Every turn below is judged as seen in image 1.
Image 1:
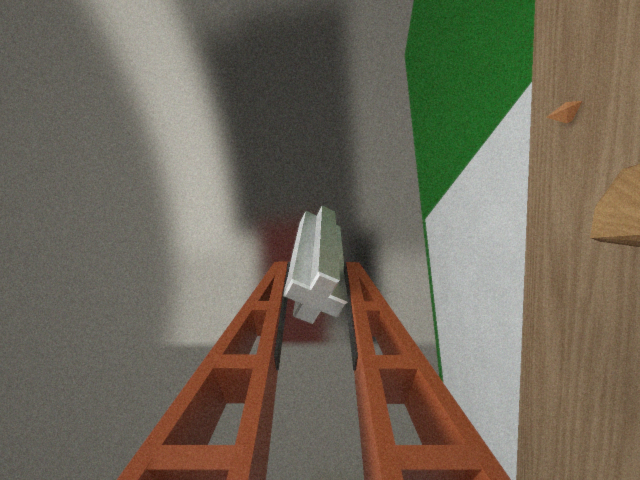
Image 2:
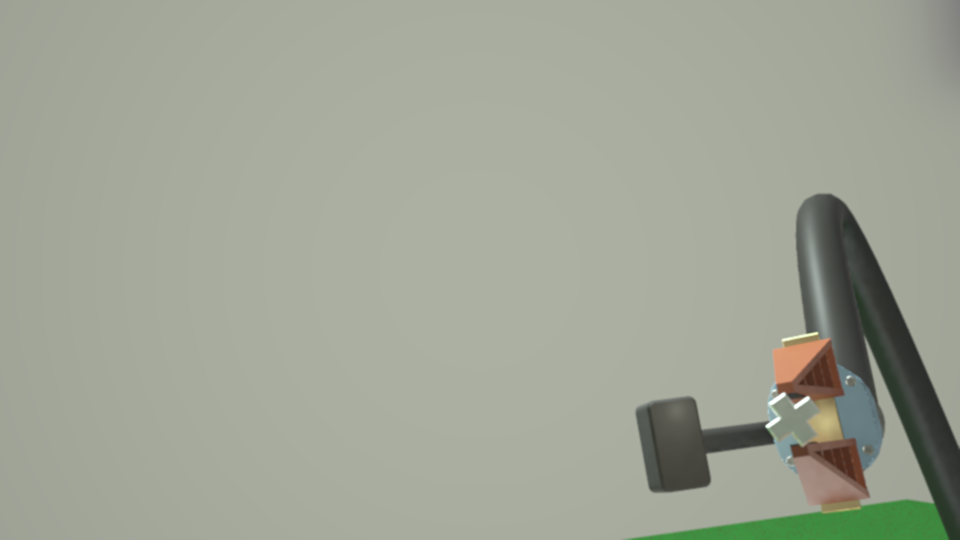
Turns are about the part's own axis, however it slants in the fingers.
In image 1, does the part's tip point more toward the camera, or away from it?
away

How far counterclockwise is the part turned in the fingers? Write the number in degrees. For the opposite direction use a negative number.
-25.4
